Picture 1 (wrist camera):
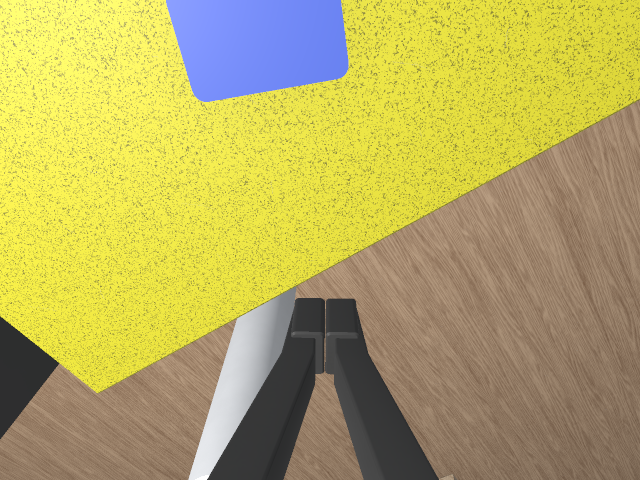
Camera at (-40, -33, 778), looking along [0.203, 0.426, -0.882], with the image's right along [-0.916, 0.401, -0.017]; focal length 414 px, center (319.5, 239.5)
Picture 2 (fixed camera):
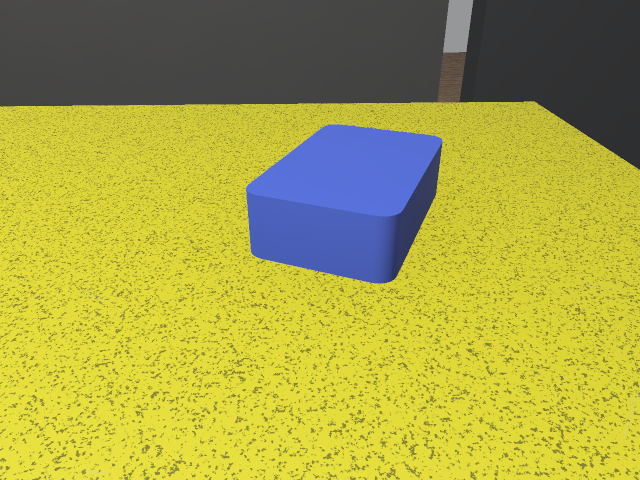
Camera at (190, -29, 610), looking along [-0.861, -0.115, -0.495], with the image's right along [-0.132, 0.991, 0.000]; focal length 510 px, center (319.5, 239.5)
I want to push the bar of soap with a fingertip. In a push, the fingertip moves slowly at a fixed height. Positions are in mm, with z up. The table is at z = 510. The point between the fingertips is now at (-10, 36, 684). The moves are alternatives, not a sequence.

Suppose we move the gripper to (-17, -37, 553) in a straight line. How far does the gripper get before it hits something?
All the way

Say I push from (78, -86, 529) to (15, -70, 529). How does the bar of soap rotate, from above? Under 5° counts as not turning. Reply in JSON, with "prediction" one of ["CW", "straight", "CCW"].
{"prediction": "CW"}

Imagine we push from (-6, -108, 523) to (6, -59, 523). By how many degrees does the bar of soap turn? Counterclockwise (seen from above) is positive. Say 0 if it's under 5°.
11

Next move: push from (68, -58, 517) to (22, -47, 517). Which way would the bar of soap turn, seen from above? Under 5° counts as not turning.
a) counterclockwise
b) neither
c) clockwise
b

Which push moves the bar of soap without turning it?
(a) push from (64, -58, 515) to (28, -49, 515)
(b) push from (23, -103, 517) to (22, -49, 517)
(a)
